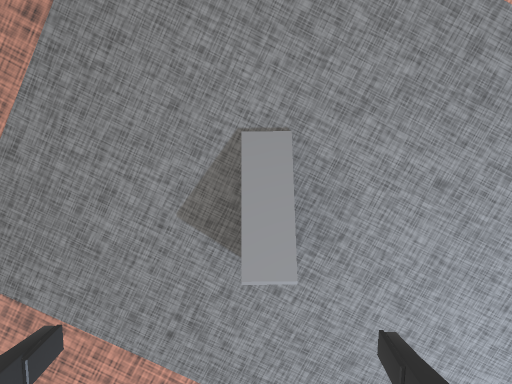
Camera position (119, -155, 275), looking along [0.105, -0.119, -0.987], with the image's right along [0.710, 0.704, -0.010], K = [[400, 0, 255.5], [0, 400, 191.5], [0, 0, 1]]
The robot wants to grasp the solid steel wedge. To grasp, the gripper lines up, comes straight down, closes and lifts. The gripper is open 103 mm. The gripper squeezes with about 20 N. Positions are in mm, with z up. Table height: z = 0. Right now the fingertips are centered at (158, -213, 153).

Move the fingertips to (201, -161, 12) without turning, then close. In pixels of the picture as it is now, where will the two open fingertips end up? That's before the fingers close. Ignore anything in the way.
(264, 220) and (418, 222)

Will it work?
No.

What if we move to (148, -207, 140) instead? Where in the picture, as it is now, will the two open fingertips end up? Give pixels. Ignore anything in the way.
(71, 288) and (360, 293)
